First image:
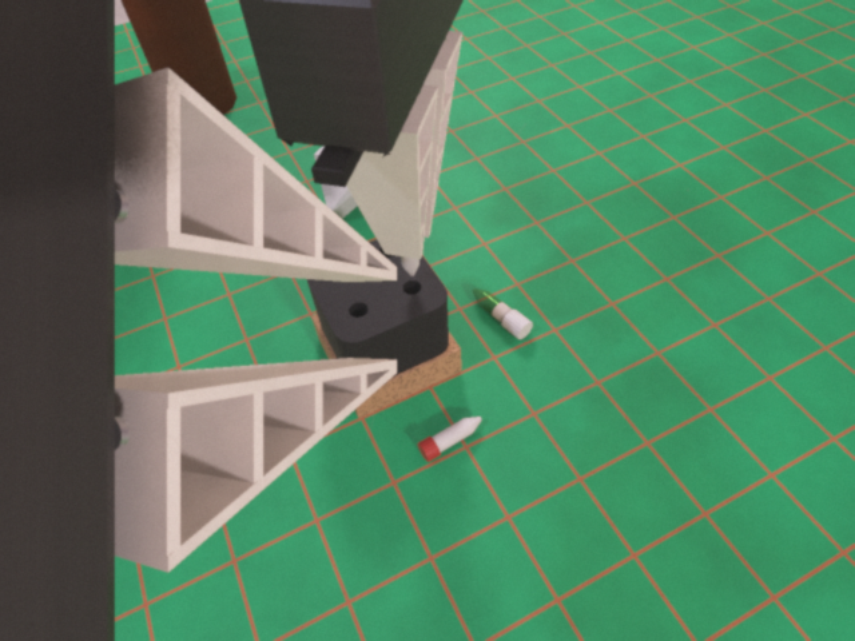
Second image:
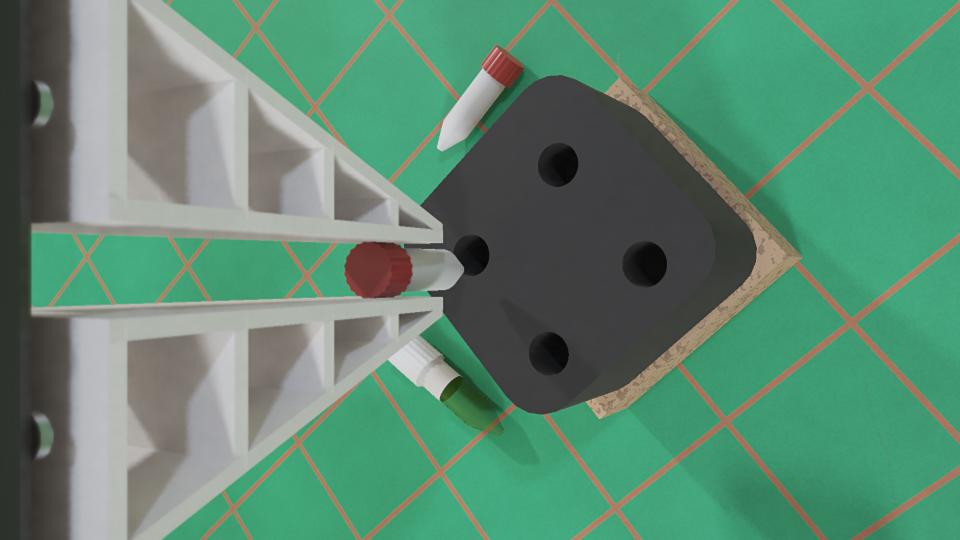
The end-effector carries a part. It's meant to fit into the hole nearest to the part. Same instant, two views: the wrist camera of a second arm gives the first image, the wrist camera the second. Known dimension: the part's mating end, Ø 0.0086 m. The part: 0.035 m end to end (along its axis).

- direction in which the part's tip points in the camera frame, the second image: [0.47, 0.00, 0.88]
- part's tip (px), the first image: x=412, y=274
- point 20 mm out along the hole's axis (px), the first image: x=409, y=258
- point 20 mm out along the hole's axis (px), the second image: x=422, y=253
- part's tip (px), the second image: x=459, y=269
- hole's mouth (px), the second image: x=471, y=255
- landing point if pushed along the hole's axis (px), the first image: x=413, y=282
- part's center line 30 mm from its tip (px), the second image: x=382, y=270
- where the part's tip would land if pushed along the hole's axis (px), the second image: x=472, y=269
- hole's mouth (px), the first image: x=412, y=287
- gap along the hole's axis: 5.8 mm
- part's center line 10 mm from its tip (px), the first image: x=410, y=259
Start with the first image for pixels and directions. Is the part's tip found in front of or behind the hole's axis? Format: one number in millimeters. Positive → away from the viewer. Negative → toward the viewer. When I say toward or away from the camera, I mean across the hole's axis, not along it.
3.2
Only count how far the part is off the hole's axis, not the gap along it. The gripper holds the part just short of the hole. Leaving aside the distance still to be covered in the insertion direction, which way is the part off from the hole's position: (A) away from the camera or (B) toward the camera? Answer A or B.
A
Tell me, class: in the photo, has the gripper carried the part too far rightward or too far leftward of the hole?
It has carried it too far rightward.
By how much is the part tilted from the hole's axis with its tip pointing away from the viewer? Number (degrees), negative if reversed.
-0.5
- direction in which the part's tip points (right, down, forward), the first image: [0.08, 0.62, 0.78]
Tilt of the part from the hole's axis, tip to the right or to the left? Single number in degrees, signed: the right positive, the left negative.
1.1
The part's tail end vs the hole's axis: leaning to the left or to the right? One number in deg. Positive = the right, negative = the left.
-1.1
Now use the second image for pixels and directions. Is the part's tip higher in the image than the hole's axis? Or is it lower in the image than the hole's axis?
lower
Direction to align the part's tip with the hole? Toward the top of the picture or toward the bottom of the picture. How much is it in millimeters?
up, 3.2 mm
